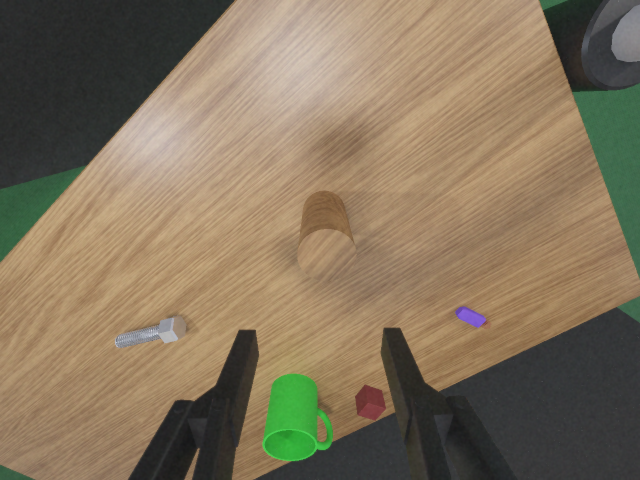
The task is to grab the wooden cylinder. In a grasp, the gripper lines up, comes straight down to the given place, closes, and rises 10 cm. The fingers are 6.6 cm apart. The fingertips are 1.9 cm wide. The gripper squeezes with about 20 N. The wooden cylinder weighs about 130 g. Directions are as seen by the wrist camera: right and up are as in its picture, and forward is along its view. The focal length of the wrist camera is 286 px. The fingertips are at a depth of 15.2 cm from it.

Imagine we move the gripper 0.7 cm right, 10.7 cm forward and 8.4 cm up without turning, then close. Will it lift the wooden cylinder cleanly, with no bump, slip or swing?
No
